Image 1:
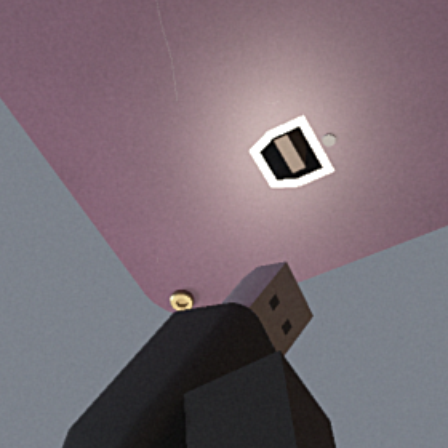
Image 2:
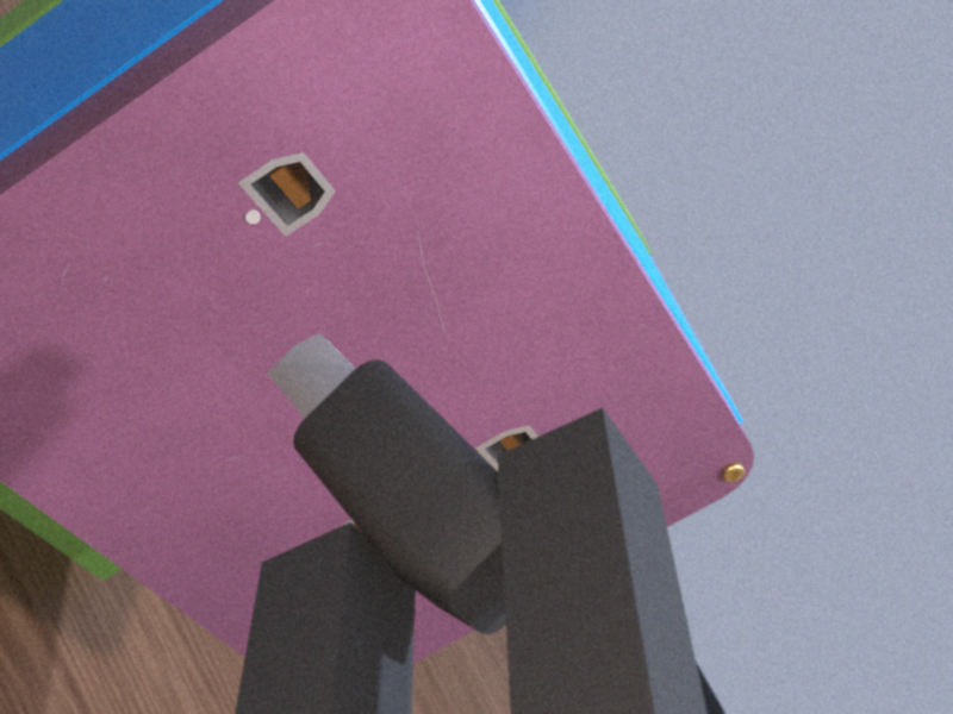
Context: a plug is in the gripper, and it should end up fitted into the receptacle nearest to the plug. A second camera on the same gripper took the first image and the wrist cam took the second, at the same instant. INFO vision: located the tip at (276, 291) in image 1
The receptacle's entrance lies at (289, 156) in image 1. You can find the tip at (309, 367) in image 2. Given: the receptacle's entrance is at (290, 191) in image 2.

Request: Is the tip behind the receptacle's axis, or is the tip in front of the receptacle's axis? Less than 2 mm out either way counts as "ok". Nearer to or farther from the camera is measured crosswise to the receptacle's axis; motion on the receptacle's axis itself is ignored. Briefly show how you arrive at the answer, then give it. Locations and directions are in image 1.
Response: Image 1: tip at (276, 291), receptacle at (289, 156)
Image 2: tip at (309, 367), receptacle at (290, 191)
Let g be the gap along the axis, d the offset away from image 1's camera, and s the offset to the right in image 1
s ≈ -0.5 mm
In image 1 it looks 16.5 mm out along the axis: 0.5 g + 0.87 d = 16.5
In image 2 it looks 19.9 mm out along the axis: 0.47 g - 0.88 d + 0.05 s = 19.9
Solving: g = 37.5 mm, d = -2.6 mm
=> In front
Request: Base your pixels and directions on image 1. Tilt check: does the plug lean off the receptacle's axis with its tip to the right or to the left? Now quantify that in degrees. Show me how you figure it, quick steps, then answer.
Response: Tip at (276, 291)
20 mm back along its center line: (196, 392)
If it were straight, that would be at (268, 405)
The difference has a component of 73.5 px to the left
At about 9.21 px/mm, that's 73.5 / 9.21 = 8.0 mm
Its back end leans asin(8.0 / 20) = 24° that way, so its tip points to the right
=> Right, 24 degrees
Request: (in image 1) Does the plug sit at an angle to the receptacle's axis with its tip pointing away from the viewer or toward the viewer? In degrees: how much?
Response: Toward, 2 degrees
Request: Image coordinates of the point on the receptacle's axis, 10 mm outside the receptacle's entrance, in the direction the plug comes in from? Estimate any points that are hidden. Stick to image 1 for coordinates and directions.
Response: (287, 191)
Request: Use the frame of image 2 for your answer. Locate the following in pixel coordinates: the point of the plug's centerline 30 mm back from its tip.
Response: (450, 522)
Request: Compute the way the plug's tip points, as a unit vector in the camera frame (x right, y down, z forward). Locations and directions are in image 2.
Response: [-0.55, -0.48, 0.69]
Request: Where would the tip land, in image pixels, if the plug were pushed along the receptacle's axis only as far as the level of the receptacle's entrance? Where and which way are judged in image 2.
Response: (296, 206)
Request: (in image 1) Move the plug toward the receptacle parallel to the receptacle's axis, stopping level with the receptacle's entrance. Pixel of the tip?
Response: (287, 141)
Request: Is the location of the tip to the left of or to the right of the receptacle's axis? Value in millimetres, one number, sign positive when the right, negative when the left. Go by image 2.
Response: 0.6
